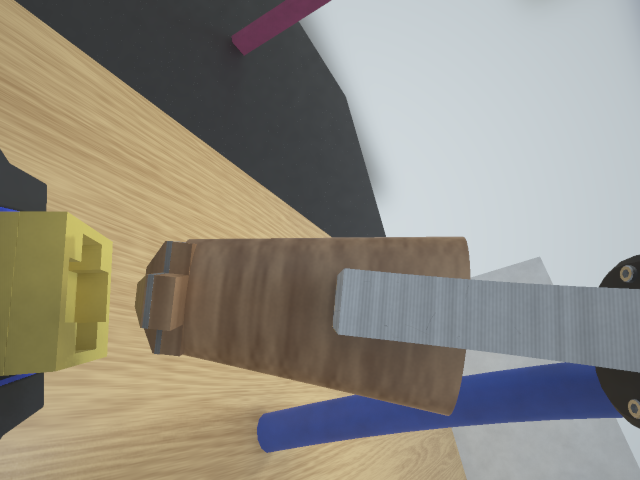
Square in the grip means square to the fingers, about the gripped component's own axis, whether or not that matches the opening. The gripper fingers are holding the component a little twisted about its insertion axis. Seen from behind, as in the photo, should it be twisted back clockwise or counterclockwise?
Clockwise

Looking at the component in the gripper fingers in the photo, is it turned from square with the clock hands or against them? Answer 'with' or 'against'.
against

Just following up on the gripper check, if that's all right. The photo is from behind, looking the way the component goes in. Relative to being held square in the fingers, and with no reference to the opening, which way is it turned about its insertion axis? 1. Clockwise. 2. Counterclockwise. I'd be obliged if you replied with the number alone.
2

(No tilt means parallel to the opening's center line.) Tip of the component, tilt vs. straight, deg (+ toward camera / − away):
-14°

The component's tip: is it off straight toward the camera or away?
Away, by 14°.

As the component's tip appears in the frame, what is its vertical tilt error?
Tip tilted up

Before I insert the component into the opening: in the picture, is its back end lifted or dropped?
Dropped

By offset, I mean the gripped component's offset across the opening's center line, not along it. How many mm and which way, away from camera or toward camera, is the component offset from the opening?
12.7 mm toward the camera.

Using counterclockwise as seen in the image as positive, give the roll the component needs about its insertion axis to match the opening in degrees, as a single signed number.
-10

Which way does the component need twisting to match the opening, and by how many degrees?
Clockwise, 10°

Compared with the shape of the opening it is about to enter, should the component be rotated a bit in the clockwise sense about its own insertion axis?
Yes
